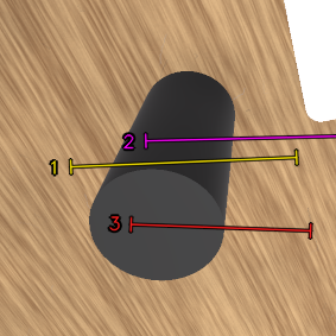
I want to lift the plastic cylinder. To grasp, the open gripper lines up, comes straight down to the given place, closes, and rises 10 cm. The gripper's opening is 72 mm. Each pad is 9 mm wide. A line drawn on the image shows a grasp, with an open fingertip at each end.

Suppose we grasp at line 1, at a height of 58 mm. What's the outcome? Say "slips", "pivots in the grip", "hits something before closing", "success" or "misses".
success
